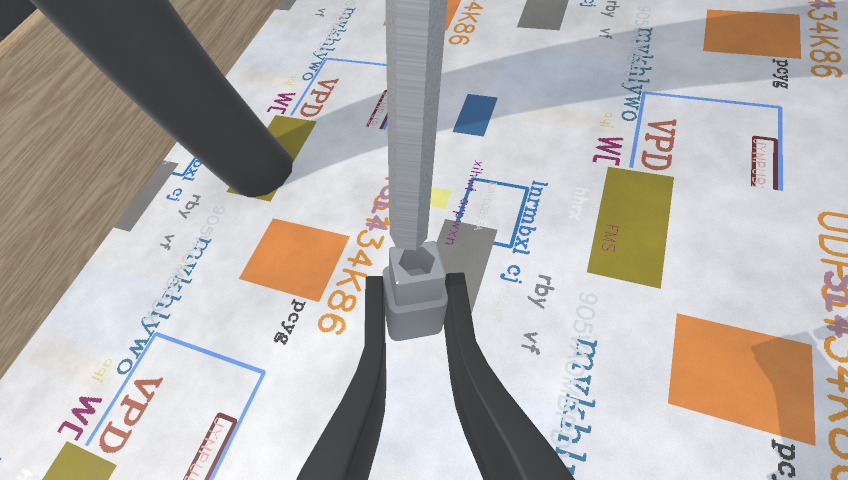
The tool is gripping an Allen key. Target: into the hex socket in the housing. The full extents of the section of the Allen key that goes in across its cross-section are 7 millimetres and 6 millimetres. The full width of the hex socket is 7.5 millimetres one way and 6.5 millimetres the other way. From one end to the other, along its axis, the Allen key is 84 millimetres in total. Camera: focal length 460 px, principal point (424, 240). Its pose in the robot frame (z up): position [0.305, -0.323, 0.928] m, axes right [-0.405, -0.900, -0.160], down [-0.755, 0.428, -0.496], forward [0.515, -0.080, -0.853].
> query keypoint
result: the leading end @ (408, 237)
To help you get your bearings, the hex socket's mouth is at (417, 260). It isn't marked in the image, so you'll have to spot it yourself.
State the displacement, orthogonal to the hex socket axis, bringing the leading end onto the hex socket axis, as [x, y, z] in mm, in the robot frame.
[-0.5, -1.9, -0.5]

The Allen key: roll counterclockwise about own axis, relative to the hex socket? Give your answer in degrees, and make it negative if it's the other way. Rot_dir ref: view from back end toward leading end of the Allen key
-19

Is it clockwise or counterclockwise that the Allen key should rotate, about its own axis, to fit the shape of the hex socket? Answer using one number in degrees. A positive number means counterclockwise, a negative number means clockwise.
19

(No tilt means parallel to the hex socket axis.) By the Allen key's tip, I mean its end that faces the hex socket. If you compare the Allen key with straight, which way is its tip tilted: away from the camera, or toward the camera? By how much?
Toward the camera, 3 degrees

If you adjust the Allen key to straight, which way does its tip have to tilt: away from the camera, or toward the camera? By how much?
Away from the camera, 3 degrees

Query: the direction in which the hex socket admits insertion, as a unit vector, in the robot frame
[0.00, 0.24, -0.97]

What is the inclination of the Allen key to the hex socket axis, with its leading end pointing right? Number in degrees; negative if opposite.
1

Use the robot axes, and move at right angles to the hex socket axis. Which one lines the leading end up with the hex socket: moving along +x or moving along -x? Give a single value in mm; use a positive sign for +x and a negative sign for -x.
-0.5

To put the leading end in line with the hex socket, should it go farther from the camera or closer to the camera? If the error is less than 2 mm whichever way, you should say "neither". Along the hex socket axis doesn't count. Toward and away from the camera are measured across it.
neither

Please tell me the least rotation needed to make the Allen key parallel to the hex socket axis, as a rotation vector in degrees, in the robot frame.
[0, -3, -1]

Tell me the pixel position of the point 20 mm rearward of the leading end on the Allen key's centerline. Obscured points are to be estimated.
(411, 154)

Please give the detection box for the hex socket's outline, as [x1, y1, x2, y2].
[399, 246, 434, 275]

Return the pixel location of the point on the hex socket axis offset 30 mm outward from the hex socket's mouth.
(426, 148)

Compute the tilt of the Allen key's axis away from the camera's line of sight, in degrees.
39

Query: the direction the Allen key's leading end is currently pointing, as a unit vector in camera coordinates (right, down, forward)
[-0.05, 0.62, 0.78]

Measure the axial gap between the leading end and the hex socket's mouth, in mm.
8.2

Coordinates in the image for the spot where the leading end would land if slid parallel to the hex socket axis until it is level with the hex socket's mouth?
(407, 261)

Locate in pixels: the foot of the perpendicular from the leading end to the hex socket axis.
(419, 236)

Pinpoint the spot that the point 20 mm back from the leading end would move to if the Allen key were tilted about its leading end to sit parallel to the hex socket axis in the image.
(412, 158)
